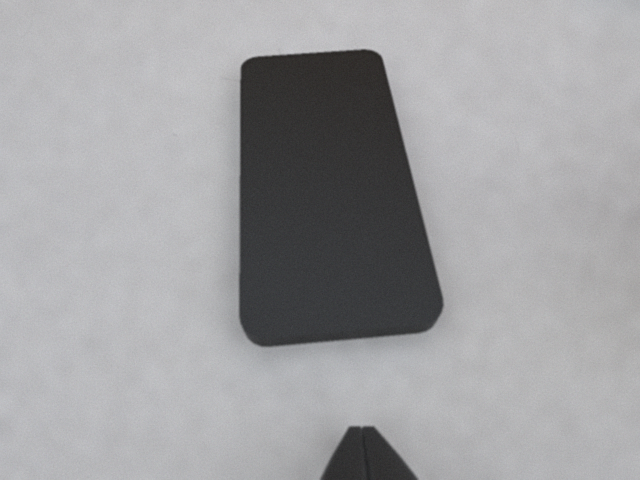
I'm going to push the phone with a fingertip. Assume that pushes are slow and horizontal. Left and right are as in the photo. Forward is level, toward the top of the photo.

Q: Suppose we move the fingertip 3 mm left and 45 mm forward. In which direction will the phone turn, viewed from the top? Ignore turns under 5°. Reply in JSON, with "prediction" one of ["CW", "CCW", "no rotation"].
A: {"prediction": "no rotation"}

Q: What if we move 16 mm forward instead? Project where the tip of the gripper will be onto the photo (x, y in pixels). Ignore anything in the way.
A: (358, 385)

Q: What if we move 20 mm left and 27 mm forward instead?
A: (294, 348)
